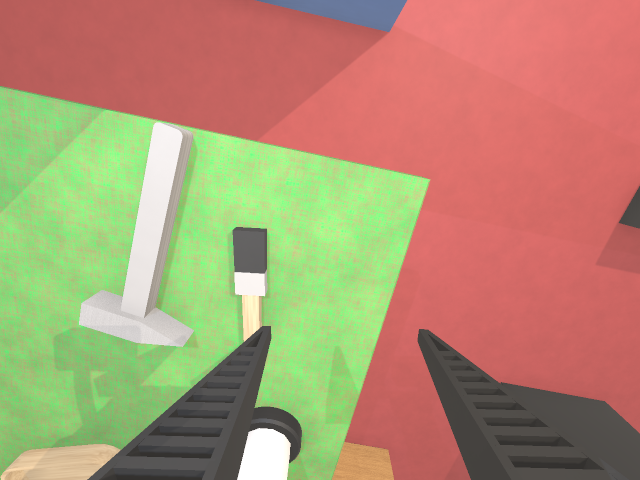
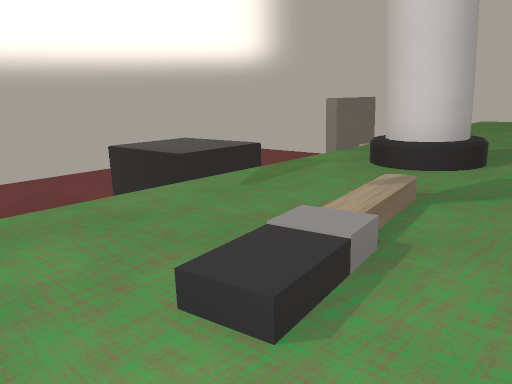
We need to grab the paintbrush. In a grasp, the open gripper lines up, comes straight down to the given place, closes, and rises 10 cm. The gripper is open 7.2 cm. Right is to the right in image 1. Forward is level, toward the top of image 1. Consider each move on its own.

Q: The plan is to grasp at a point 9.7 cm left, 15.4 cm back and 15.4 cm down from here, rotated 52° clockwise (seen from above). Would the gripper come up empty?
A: Yes.

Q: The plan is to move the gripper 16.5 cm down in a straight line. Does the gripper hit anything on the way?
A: Yes

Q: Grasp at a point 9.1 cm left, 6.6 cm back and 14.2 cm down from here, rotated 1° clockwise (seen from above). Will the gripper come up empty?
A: Yes.
